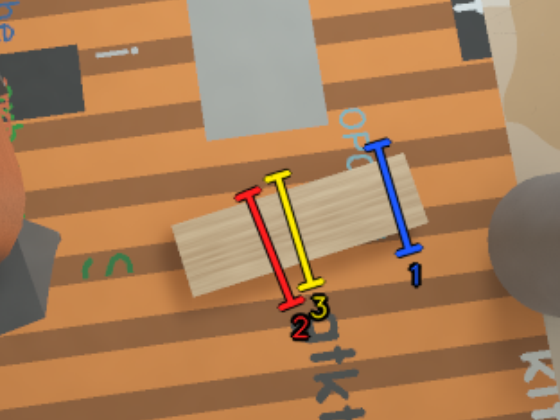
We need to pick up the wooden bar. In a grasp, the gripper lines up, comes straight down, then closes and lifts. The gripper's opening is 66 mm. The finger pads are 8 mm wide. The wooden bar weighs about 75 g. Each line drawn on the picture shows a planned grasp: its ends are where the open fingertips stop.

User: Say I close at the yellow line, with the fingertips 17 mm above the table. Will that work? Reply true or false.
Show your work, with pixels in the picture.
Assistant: Open fingertips: [277, 176] and [311, 284]
Way in: clear.
The fingers overlap it by 4 mm from their tips.
Width at the pads: 42 mm
Once gripped, the pads press on it head-on.
Weight: about 75 g
Center of mass: [296, 224], 4 mm horizontally from the middle of where it's gripped
The pads can hold that.
Answer: true
